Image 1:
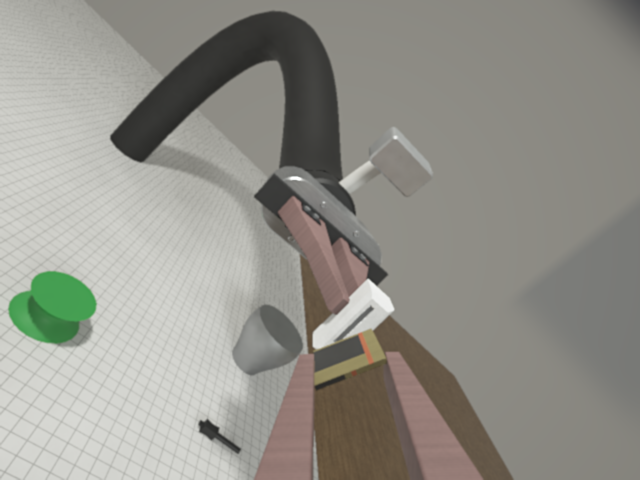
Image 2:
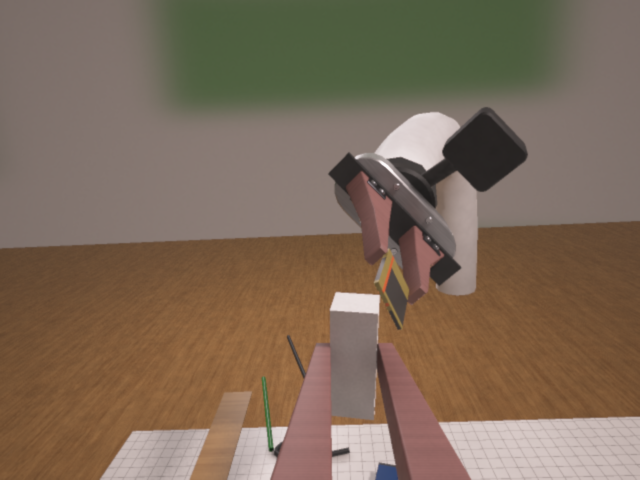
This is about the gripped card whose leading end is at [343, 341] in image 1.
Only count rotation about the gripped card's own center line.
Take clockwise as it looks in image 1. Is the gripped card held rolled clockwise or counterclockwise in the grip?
Counterclockwise
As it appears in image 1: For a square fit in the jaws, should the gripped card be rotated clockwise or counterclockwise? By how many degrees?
20° clockwise
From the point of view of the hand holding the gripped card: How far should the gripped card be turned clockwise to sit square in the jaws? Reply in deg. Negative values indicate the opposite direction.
20
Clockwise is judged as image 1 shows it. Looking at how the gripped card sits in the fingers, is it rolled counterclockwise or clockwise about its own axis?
Counterclockwise
